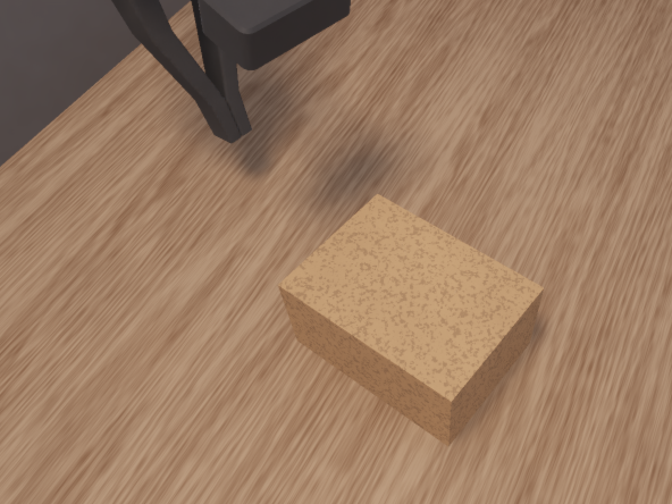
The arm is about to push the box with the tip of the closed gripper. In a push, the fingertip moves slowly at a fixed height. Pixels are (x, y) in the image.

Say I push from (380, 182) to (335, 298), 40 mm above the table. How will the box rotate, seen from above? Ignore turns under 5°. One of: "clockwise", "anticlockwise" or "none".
anticlockwise

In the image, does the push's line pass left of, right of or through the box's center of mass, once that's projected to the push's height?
Left of it

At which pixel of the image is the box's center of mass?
(411, 316)

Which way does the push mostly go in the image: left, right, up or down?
down
